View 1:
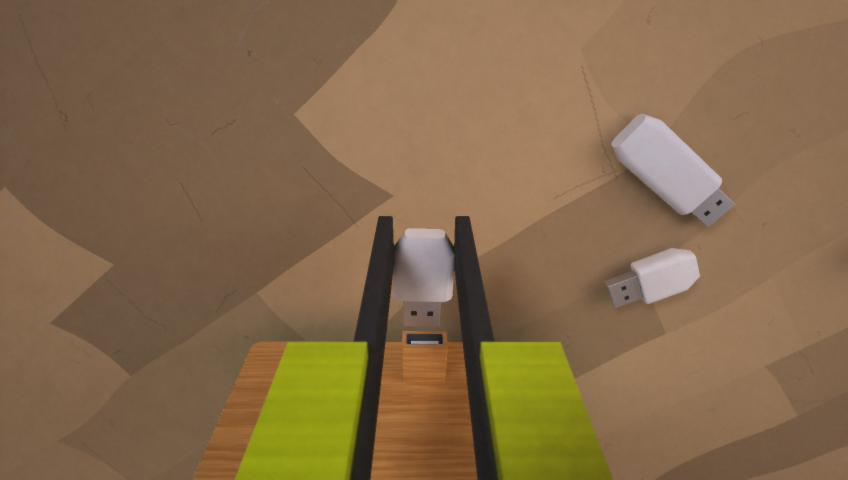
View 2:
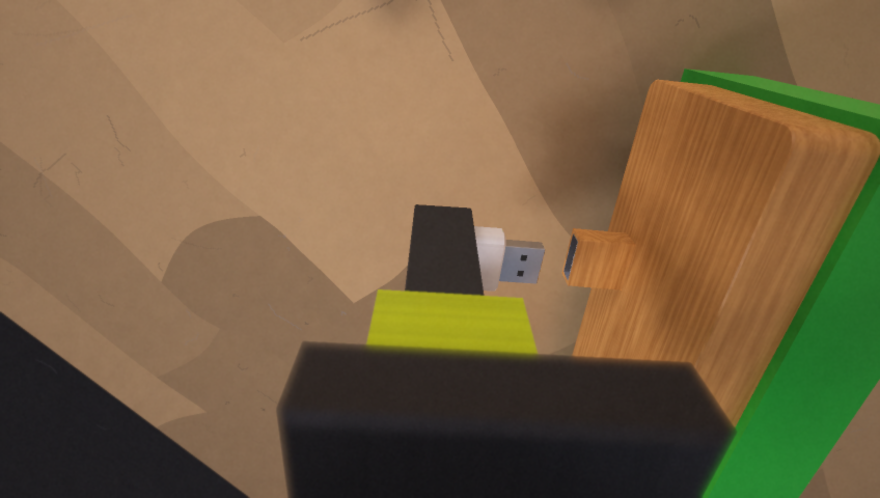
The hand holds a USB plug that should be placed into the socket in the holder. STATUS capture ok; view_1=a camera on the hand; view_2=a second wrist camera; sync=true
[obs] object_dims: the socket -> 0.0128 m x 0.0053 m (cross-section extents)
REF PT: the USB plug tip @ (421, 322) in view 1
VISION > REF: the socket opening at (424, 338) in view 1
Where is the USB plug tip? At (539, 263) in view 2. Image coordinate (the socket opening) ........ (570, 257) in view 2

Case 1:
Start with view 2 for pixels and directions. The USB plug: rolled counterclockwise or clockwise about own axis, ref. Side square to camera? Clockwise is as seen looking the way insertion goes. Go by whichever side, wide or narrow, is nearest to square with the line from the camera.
Clockwise
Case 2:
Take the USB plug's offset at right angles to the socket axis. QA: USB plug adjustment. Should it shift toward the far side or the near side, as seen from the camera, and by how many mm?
Far side, 2.0 mm
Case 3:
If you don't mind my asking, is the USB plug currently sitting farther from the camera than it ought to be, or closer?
closer
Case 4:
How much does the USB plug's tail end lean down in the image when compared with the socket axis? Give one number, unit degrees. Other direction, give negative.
1
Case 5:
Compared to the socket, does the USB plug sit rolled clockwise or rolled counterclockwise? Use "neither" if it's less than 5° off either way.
neither
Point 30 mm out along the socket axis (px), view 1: (427, 266)
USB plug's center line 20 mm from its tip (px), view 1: (423, 273)
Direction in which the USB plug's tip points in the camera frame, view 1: [-0.03, 0.86, 0.51]
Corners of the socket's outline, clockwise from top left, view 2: (573, 234), (577, 241), (568, 279), (563, 271)
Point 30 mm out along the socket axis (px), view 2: (471, 248)
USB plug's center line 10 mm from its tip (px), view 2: (506, 260)
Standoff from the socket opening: 9.7 mm
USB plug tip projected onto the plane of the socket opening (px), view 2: (572, 266)
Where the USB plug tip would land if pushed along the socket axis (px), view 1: (420, 344)
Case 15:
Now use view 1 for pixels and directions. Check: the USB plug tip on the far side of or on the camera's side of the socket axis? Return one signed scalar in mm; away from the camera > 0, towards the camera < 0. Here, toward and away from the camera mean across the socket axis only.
-3.1
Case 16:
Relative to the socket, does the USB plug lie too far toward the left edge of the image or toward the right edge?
It lies too far toward the left edge.
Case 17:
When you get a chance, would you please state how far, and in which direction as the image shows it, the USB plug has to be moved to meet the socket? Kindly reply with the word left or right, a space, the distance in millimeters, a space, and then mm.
right 1.3 mm
